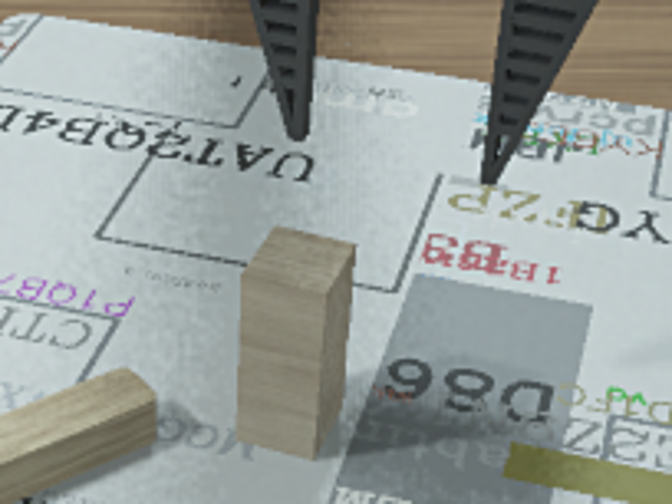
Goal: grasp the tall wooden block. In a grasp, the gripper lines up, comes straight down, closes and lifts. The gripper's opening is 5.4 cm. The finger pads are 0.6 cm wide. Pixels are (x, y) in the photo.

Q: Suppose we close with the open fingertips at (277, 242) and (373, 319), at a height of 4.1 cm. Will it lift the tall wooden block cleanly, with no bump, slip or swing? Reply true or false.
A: false
